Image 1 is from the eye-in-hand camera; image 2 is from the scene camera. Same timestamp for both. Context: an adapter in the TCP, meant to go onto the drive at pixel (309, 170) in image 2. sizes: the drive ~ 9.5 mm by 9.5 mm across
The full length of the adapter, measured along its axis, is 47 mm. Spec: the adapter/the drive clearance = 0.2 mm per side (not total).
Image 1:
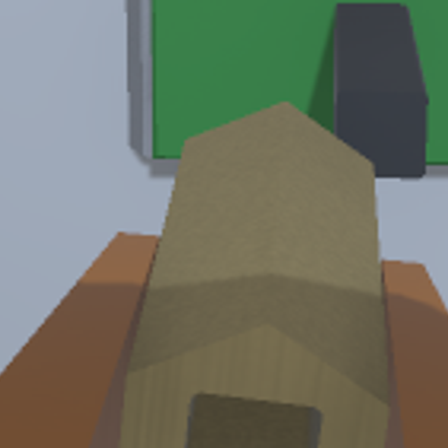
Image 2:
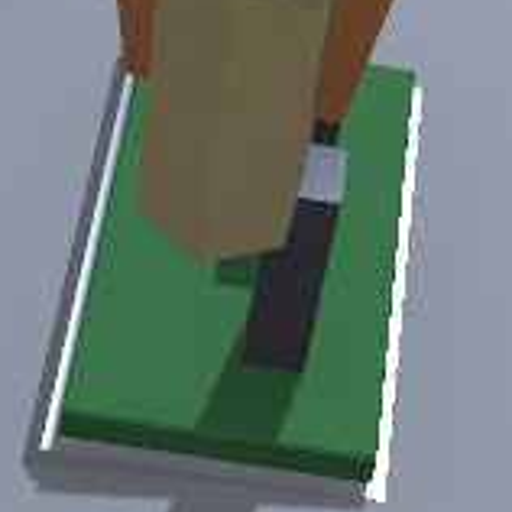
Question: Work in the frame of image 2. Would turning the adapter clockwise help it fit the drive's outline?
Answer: No.
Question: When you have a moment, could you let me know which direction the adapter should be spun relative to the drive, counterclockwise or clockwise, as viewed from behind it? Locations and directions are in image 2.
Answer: Counterclockwise
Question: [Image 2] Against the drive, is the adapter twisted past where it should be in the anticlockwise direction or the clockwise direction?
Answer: clockwise
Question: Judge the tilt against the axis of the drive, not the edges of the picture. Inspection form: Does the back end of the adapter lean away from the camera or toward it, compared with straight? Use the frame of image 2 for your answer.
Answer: The back end leans 3° toward the camera.
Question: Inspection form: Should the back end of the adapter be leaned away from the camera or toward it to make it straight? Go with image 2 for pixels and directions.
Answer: The back end should be leaned 3° away from the camera.
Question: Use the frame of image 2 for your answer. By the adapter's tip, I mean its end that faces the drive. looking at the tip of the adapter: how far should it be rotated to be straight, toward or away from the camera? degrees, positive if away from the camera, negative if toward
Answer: -3°
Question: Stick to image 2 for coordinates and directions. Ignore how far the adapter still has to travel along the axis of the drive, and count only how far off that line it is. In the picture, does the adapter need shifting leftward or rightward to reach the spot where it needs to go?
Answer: It needs shifting rightward.
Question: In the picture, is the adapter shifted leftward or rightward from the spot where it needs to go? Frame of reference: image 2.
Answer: It's shifted leftward.
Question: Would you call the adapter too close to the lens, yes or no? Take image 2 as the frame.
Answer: Yes
